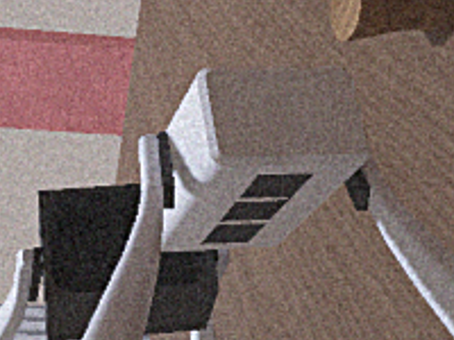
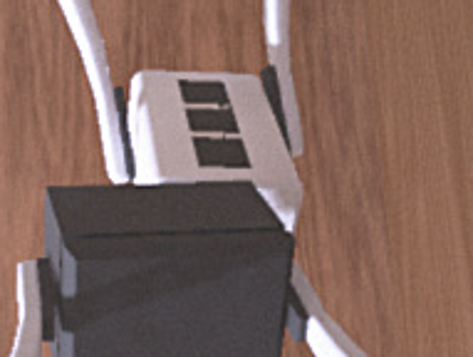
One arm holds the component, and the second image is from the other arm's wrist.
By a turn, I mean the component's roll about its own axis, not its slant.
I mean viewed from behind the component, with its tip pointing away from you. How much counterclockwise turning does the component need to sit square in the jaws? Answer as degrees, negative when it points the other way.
-6
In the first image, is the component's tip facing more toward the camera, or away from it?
Away
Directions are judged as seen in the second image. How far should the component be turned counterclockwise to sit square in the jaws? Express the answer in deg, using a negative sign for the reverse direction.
+6
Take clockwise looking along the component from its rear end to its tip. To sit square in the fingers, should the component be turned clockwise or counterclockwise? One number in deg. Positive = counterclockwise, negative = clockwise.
-6
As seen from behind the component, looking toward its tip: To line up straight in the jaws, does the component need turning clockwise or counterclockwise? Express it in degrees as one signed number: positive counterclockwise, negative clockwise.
-6
